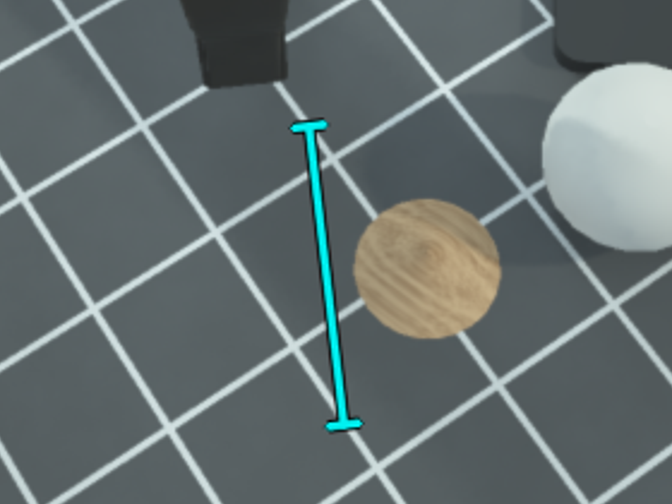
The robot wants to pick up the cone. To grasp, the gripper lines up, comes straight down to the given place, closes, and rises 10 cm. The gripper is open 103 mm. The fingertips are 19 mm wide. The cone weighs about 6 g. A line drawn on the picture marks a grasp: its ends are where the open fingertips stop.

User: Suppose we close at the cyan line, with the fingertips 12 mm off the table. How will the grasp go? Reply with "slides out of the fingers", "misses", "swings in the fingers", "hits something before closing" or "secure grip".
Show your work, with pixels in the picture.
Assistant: Open fingertips: (309, 126) and (343, 424)
Way in: clear.
Between the pads: nothing. They close 19 mm to the side of it.
Answer: misses
